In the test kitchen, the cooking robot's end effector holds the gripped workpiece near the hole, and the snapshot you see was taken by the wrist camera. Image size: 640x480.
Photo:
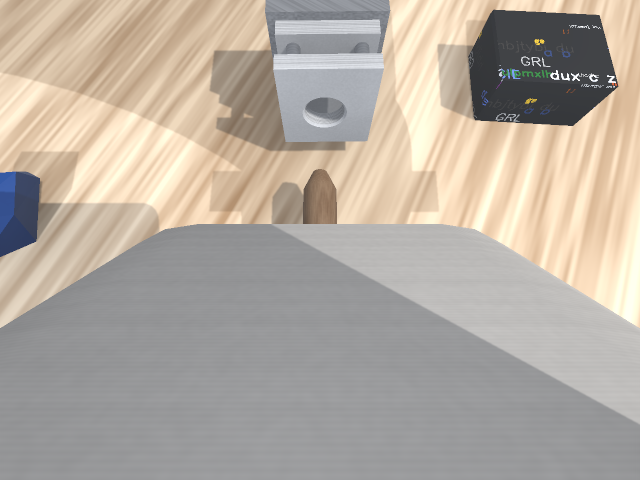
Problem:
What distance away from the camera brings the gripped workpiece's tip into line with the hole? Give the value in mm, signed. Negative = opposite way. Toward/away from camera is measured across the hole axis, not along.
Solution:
-9.7
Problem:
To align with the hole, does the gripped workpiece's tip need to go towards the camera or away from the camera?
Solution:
Towards
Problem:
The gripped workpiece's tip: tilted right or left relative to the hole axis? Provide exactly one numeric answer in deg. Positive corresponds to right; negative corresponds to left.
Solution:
1
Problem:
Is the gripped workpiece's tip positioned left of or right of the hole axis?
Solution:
Left
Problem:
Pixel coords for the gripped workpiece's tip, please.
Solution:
[320, 172]
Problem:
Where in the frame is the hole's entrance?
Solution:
[324, 113]
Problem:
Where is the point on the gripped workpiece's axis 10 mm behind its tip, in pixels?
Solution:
[320, 196]
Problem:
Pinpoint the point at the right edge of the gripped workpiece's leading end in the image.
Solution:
[327, 172]
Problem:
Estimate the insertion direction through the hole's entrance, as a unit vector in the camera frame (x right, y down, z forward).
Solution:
[-0.01, -0.95, 0.31]
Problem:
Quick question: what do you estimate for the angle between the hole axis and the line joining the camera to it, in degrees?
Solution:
51
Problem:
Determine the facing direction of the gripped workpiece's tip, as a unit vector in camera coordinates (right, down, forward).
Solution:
[0.00, -0.96, 0.29]
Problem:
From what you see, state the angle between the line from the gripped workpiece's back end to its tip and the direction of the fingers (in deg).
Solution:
55
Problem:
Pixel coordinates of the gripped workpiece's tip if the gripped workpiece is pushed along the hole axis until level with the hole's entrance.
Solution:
[319, 130]
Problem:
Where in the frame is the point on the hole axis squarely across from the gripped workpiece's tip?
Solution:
[325, 158]
